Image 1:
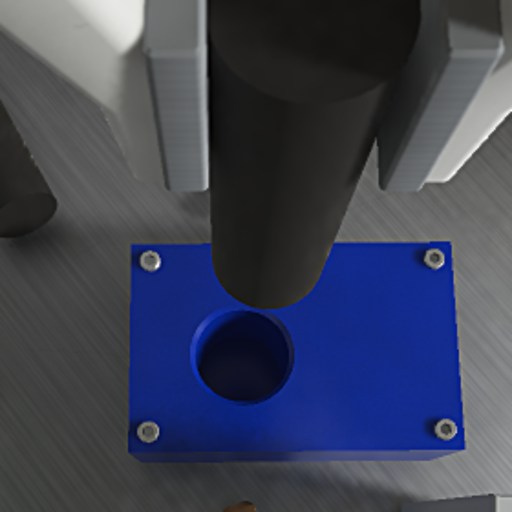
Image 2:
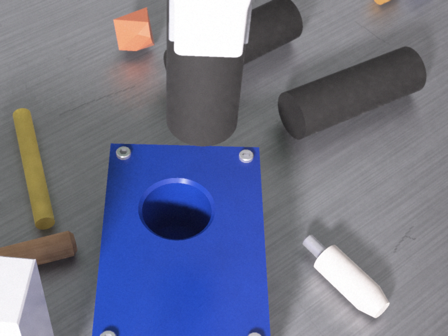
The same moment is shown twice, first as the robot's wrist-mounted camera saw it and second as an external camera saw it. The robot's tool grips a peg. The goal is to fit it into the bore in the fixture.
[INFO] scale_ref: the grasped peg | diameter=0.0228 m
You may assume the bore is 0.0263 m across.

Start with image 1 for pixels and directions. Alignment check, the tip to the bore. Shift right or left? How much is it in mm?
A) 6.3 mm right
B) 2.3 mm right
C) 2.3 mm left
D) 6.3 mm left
C
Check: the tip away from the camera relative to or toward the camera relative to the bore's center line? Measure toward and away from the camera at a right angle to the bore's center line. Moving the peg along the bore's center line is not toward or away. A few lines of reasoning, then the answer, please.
Image 1: tip at [267, 255], bore at [242, 354]
Image 2: tip at [201, 119], bore at [176, 208]
Let g be the gap along the axis, d the offset away from image 1's camera, and s the offset to the right in image 1
s ≈ 2.3 mm
In image 1 it looks 20.5 mm out along the axis: 0.24 g + 0.97 d - 0.02 s = 20.5
In image 2 it looks 28.6 mm out along the axis: 0.59 g - 0.14 d - 0.8 s = 28.6
Solving: g = 53.5 mm, d = 7.9 mm
Final answer: away
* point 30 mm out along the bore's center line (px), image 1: [246, 323]
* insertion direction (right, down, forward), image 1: [0.00, 0.17, 0.98]
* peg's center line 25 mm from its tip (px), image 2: [205, 62]
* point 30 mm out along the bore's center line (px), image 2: [178, 157]
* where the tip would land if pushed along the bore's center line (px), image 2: [196, 216]
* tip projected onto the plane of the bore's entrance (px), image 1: [254, 328]
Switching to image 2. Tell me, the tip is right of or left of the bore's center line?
right
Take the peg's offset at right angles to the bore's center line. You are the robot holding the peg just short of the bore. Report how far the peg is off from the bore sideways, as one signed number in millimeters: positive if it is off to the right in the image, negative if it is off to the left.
+7.4 mm
